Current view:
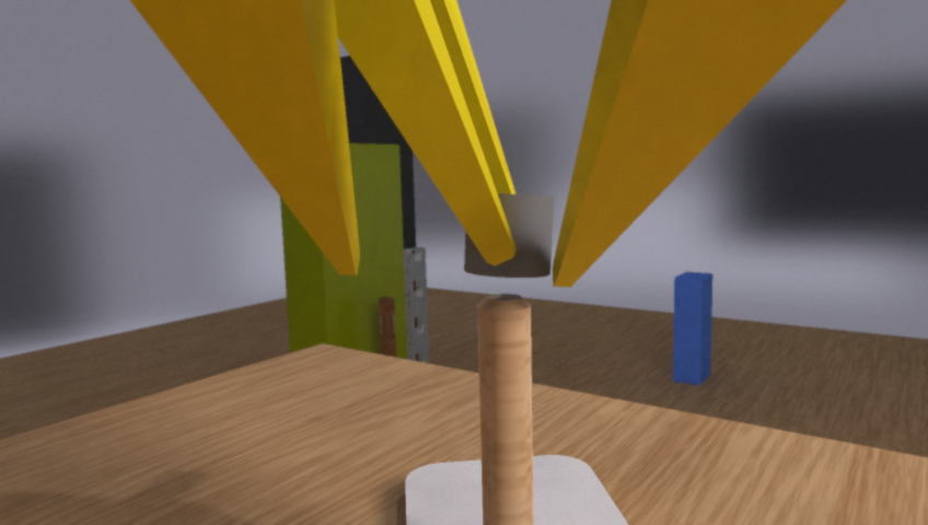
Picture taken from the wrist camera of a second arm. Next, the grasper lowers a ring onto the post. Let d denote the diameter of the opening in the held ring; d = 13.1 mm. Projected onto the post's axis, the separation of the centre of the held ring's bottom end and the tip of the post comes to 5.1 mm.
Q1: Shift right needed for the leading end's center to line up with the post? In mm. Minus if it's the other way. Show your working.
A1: Leading end at (507, 272), post at (503, 297)
Gap along the axis ≈ 5.1 mm
Pushed straight on, it lands at (507, 294)
Its miss has a component of 3.8 px right
Scale that way ≈ 4.32 px/mm
Offset = 3.8 / 4.32 = 0.9 mm
So: -0.9
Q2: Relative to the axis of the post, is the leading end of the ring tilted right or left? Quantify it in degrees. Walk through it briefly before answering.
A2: Leading end at (507, 272)
10 mm back along its center line: (508, 229)
If it were straight, that would be at (506, 230)
The difference has a component of 2.6 px right
At about 4.33 px/mm, that's 2.6 / 4.33 = 0.6 mm
Its top leans asin(0.6 / 10) = 3° that way, so its leading end points left
So: left, 3°
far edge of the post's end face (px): (503, 293)
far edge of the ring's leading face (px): (506, 268)
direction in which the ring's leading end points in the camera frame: [-0.04, 1.00, 0.09]
